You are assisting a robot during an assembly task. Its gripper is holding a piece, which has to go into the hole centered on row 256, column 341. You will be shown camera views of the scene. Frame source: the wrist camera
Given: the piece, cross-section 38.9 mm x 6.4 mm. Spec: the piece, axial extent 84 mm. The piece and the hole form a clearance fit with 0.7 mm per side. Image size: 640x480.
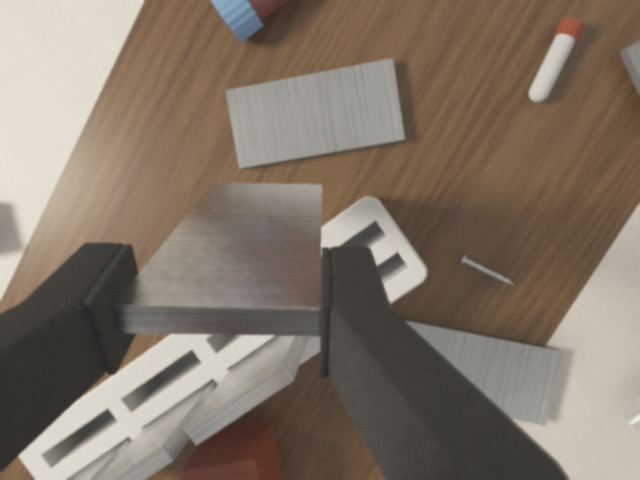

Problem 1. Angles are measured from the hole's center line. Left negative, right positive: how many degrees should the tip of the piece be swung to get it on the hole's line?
5°

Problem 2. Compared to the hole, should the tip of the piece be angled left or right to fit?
Right.

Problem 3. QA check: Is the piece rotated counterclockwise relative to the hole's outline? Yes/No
No

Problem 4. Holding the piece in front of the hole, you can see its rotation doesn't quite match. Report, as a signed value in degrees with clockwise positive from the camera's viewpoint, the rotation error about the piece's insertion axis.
+37 degrees

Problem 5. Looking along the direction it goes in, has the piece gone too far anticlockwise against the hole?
No

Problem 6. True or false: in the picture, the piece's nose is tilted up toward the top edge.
True

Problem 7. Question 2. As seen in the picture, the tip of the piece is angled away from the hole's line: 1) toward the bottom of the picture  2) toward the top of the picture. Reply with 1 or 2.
2

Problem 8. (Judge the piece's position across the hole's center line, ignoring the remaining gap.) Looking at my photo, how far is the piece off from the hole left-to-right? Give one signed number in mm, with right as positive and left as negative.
-26 mm

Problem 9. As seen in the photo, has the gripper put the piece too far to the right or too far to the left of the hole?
It has put it too far to the left.

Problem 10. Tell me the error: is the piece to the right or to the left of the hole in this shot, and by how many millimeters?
To the left, 26 millimeters

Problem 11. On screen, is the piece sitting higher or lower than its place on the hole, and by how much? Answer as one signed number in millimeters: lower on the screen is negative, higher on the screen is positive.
+26 mm

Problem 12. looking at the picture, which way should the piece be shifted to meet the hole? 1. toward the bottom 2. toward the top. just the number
1

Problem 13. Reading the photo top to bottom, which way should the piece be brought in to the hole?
Toward the bottom
